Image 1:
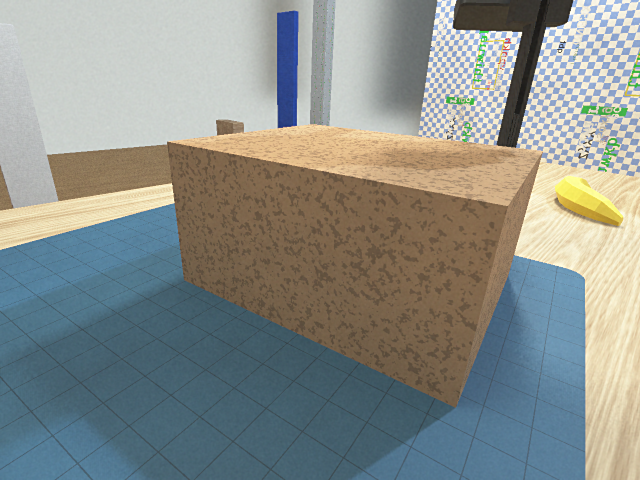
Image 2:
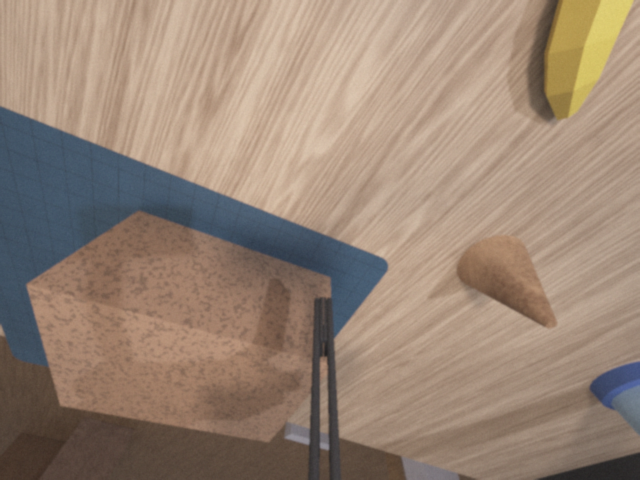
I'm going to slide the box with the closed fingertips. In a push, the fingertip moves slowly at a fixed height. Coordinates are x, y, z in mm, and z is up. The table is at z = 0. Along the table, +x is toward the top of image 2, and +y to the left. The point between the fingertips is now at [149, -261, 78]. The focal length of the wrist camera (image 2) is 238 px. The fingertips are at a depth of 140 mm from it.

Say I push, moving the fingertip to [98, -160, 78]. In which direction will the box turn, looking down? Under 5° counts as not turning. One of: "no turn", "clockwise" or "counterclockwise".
counterclockwise

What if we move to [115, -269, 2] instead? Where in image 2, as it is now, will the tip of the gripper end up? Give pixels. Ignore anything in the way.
[330, 269]

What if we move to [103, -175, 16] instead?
[226, 288]

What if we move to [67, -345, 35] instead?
[412, 332]

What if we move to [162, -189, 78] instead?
[193, 288]
